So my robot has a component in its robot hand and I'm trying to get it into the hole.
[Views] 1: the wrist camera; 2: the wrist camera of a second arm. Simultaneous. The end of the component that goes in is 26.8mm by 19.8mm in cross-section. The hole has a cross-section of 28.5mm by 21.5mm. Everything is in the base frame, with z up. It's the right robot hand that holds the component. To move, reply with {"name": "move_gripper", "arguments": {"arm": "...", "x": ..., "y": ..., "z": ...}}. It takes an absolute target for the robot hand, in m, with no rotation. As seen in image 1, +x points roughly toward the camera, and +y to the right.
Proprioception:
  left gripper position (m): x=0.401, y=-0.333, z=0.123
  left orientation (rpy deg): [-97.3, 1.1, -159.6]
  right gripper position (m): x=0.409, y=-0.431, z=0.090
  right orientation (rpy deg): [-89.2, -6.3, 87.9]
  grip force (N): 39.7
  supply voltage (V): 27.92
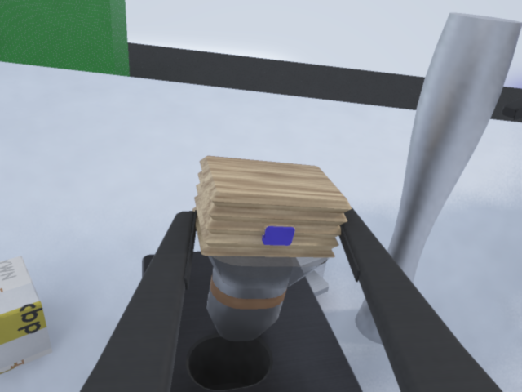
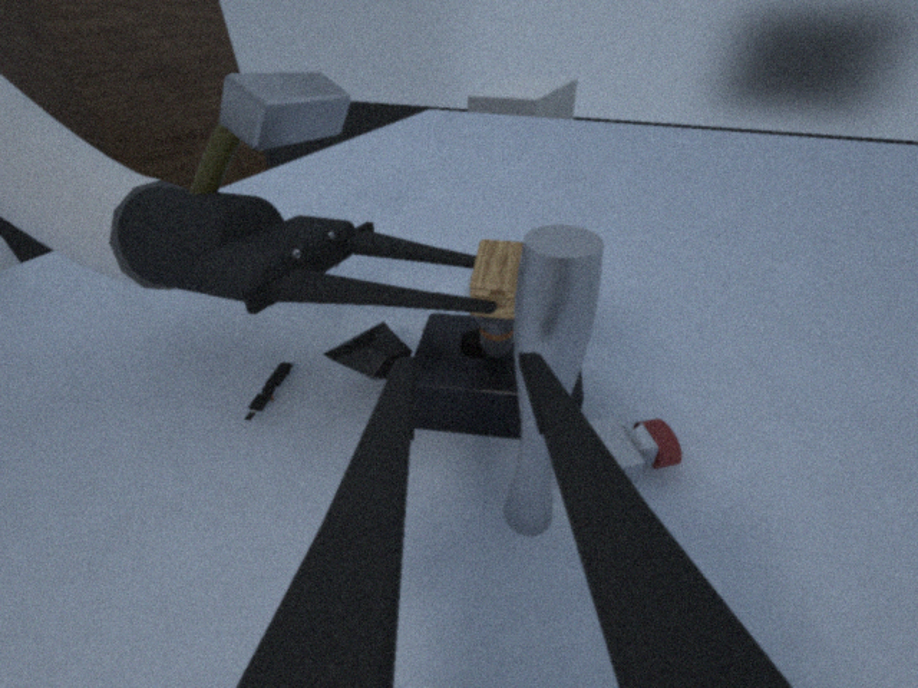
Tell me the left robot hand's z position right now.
0.123
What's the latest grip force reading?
39.7 N
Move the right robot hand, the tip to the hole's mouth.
{"name": "move_gripper", "arguments": {"arm": "right", "x": 0.421, "y": -0.434, "z": 0.088}}
